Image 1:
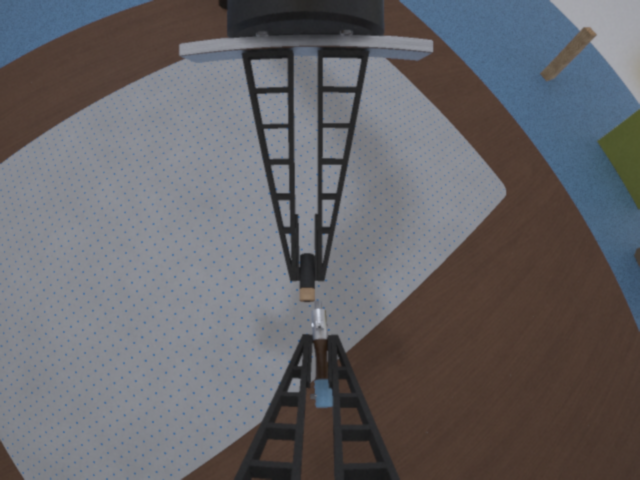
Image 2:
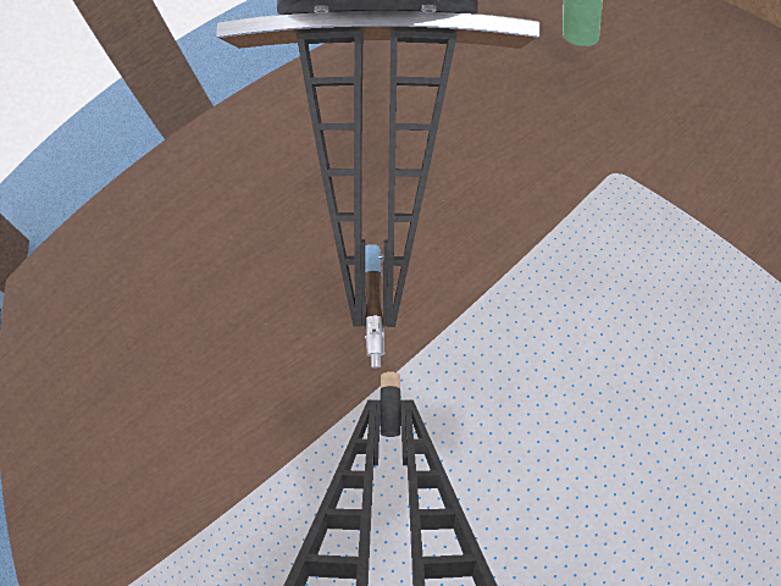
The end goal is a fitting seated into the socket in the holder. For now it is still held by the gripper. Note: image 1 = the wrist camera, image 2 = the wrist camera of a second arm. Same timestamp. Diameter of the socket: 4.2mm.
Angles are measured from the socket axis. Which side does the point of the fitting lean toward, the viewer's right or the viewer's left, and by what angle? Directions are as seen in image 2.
The viewer's right, 3°
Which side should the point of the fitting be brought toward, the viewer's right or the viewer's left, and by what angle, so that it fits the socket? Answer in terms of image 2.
The viewer's left, 3°
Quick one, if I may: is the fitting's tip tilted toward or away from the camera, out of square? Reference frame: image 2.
Away
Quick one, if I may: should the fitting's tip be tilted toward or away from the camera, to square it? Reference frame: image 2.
Toward
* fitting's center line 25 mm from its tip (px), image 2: (373, 304)
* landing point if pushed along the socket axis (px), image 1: (318, 299)
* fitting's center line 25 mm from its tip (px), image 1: (321, 352)
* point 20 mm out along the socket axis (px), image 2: (390, 329)
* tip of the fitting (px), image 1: (318, 301)
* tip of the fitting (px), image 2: (376, 367)
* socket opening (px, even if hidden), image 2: (390, 375)
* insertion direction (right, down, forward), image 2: [0.00, 0.84, -0.54]
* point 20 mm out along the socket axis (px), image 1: (307, 341)
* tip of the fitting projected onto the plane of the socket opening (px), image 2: (376, 370)
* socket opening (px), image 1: (307, 301)
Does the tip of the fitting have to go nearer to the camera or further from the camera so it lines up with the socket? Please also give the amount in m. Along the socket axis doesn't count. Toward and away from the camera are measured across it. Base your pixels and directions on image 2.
further, 0.005 m
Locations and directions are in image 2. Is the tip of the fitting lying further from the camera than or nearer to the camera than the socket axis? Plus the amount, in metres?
nearer, 0.005 m
